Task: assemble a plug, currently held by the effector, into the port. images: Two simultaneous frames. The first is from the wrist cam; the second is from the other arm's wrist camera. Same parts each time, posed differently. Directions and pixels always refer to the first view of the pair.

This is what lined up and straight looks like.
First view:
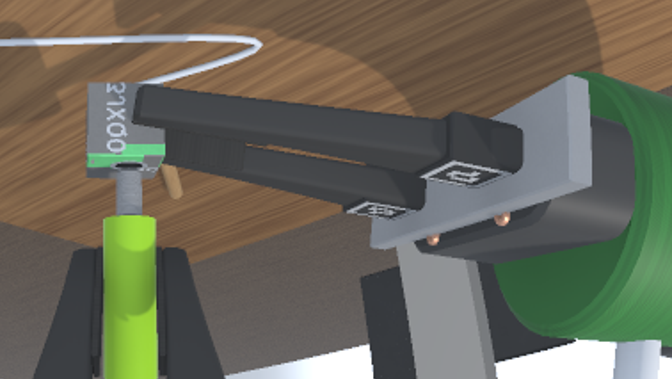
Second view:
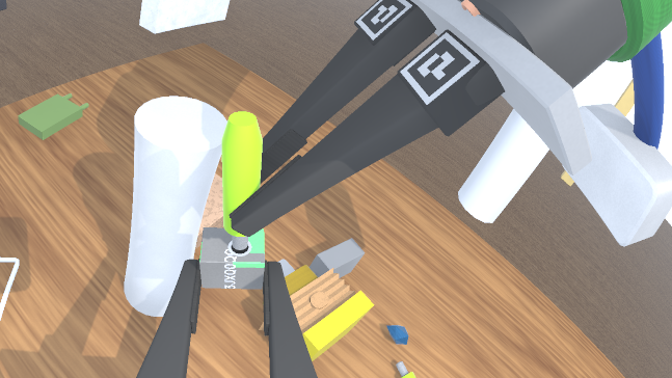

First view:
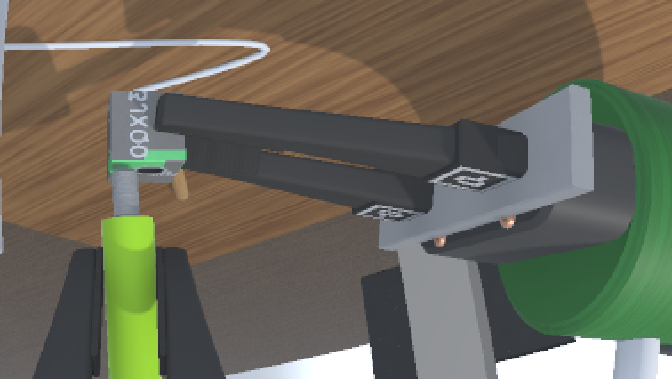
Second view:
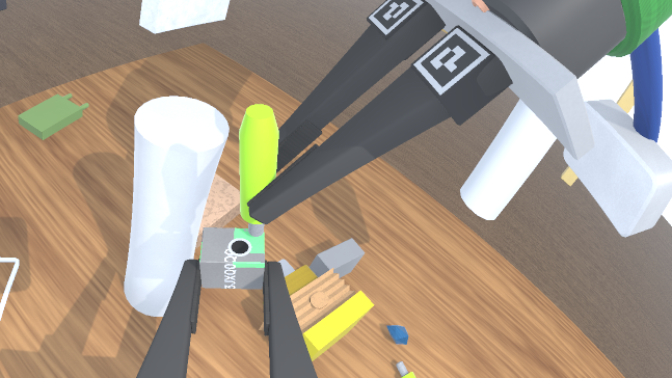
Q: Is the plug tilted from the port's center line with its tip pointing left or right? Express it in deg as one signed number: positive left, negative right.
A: 3

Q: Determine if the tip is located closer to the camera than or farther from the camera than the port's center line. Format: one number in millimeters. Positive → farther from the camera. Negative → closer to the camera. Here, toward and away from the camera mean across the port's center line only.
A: -6

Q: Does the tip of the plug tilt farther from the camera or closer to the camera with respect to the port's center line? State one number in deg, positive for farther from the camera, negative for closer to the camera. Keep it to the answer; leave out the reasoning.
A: -2
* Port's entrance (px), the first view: [149, 170]
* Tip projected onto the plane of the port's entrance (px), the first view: [124, 164]

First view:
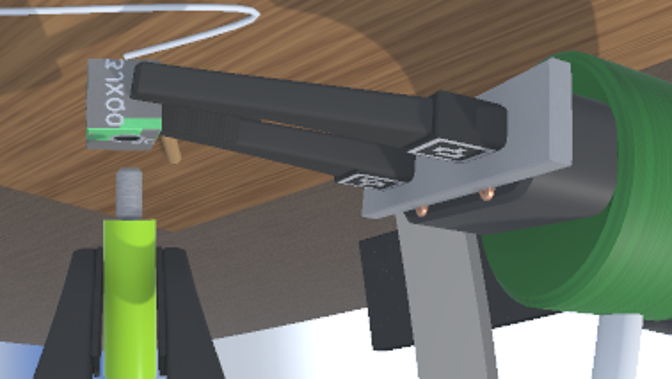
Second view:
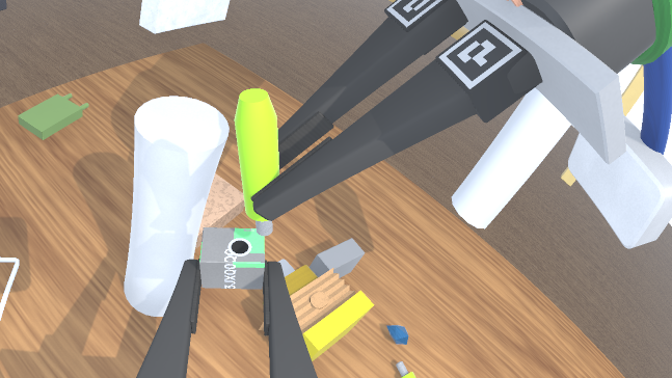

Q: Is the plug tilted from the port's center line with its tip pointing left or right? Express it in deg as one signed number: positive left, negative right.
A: 0

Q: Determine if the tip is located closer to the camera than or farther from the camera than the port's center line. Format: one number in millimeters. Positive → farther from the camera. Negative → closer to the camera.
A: -8

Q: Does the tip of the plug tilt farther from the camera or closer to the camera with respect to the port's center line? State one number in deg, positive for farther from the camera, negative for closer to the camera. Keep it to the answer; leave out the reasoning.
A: -6
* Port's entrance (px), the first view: [127, 138]
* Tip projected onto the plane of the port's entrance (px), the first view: [129, 130]
